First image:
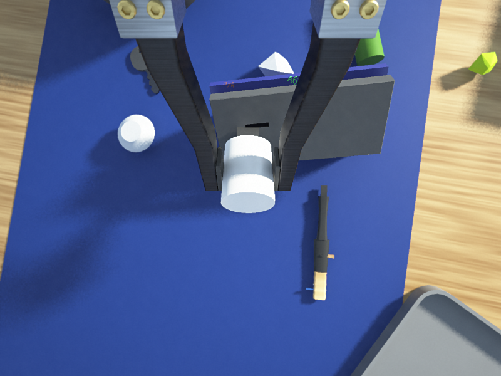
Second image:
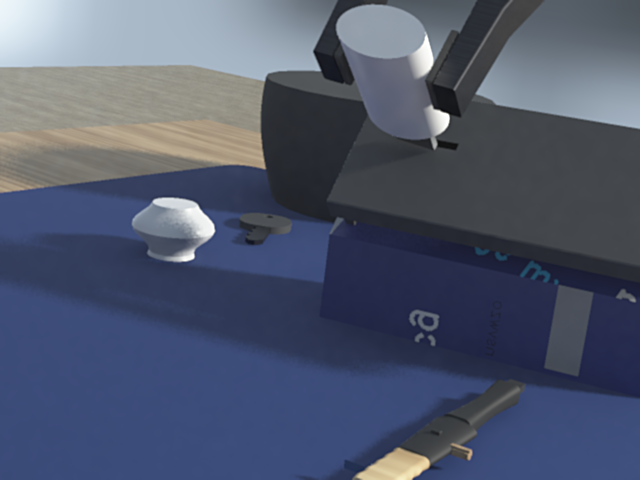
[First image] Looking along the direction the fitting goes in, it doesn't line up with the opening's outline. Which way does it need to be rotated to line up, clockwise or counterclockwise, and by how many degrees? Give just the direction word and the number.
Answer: counterclockwise 8
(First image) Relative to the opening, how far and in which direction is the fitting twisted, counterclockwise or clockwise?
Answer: It's twisted 8° clockwise.
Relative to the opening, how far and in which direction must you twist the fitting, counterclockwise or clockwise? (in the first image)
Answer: Twist it 8° counterclockwise.
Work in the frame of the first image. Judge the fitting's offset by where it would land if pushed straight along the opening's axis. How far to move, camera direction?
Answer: 1.8 mm toward the camera.
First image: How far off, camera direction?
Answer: 1.8 mm too far from the camera.
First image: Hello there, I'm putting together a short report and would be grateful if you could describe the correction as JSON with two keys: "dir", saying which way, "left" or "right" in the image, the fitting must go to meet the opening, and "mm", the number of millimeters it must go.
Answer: {"dir": "right", "mm": 5.2}
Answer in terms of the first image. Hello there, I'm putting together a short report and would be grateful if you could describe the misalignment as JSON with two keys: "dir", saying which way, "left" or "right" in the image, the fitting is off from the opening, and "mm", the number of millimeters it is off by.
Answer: {"dir": "left", "mm": 5.2}
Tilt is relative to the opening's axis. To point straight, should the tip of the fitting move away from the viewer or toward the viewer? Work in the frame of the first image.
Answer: away
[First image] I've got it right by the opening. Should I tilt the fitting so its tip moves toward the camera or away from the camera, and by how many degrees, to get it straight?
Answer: Tip away from the camera, 8°
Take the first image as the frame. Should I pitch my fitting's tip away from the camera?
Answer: Yes.
